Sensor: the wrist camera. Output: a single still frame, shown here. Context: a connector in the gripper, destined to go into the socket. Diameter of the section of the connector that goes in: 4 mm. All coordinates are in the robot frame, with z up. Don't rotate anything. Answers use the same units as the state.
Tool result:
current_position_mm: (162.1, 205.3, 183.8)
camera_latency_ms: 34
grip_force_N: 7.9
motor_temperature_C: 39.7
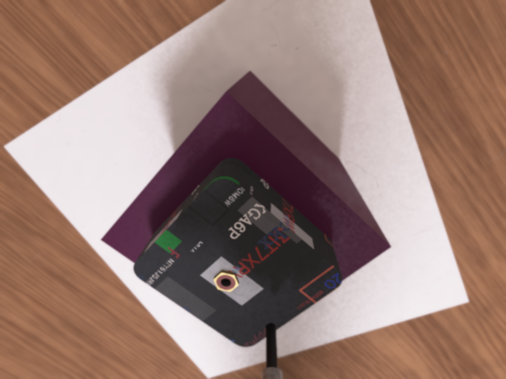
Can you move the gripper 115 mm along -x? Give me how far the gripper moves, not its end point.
(-115.0, 0.0, 0.0)
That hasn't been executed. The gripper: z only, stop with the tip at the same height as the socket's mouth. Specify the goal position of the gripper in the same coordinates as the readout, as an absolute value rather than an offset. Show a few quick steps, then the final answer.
Now at (162.1, 205.3, 183.8)
Move by (0.0, 0.0, -10.3)
x: 162.1 + 0.0 = 162.1
y: 205.3 + 0.0 = 205.3
z: 183.8 - 10.3 = 173.5
Answer: (162.1, 205.3, 173.5)
